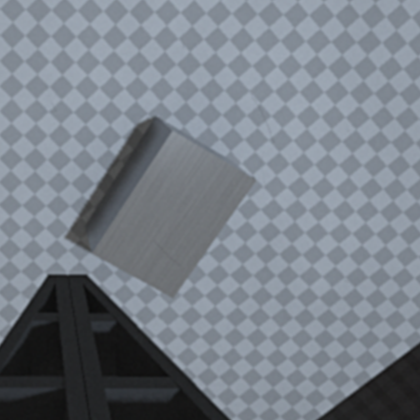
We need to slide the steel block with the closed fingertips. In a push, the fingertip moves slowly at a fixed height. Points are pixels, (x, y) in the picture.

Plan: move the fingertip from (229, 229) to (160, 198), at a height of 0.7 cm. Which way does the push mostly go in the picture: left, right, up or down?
left

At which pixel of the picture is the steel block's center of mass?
(164, 204)

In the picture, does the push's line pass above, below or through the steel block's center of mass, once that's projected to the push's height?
Through it

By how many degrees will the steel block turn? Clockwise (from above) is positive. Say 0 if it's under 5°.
0
